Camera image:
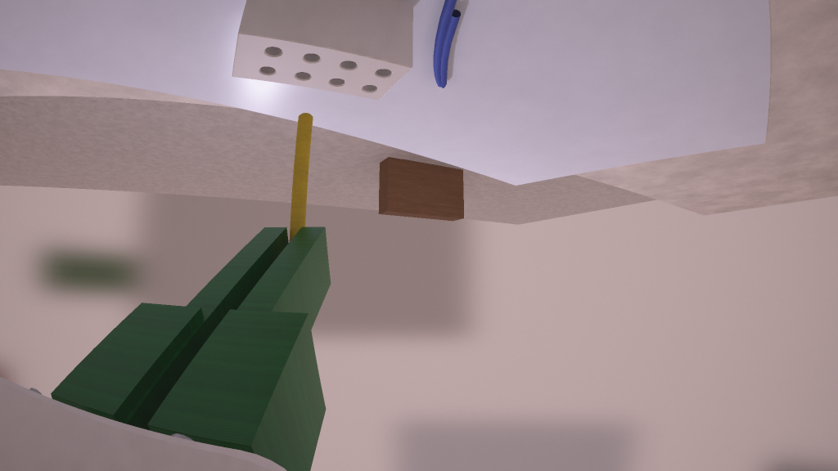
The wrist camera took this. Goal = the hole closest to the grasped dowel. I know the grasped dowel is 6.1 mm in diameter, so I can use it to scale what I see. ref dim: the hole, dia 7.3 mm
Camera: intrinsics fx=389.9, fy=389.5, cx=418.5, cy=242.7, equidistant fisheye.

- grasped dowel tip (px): [306, 114]
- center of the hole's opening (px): [311, 58]
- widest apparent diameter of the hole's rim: 17 px
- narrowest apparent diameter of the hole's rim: 9 px
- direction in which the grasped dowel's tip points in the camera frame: [0.02, -1.00, 0.05]
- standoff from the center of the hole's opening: 27 mm
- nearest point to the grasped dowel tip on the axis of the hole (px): [305, 113]
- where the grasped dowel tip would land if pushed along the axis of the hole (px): [312, 59]
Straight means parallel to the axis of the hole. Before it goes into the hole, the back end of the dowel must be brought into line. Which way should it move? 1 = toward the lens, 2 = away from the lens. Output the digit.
1
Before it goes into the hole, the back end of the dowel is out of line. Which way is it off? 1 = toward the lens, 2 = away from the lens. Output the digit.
2
